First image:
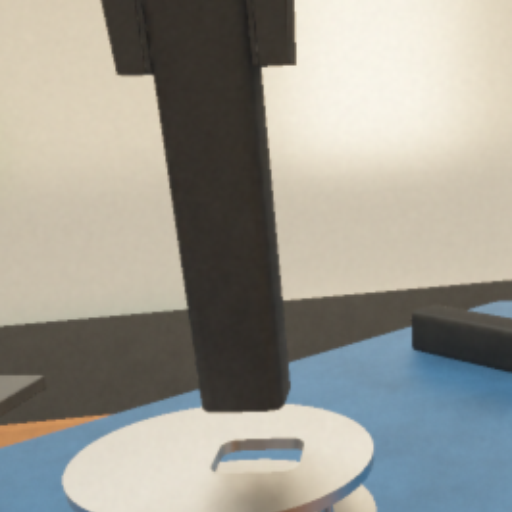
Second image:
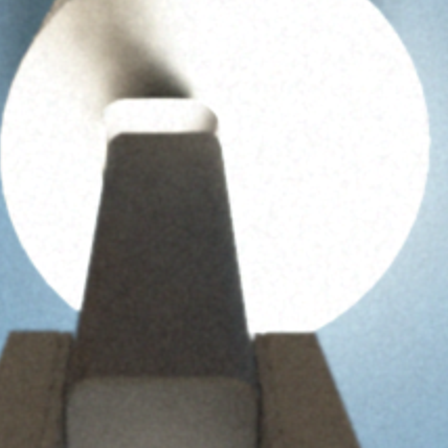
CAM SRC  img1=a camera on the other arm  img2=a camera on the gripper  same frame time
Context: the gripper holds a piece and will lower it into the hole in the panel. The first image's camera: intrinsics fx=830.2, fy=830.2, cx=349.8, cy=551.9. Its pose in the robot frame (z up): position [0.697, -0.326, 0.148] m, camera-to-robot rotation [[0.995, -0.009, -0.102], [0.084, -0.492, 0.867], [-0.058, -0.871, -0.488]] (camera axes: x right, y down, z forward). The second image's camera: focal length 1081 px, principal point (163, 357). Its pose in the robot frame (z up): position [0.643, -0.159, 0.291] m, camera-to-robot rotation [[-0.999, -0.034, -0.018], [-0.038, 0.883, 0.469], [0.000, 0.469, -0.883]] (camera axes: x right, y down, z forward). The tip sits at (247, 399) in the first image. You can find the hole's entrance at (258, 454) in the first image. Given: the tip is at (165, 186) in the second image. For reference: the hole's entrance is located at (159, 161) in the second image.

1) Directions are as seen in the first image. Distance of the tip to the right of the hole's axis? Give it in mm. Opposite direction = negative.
-1.2
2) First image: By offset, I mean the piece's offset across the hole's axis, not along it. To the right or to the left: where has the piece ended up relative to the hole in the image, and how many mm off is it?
To the left, 1.2 mm
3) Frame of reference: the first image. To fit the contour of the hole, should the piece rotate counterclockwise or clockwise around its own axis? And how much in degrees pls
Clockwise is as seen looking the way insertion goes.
0 degrees
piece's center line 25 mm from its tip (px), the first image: (238, 318)
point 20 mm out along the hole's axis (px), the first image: (251, 395)
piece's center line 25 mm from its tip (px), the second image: (164, 227)
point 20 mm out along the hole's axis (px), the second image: (159, 189)
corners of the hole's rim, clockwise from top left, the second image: (97, 100), (221, 100), (218, 218), (101, 218)
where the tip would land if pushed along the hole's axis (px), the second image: (165, 159)
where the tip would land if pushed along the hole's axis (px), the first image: (254, 455)
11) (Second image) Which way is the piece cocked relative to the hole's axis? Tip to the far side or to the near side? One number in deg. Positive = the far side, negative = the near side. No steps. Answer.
0
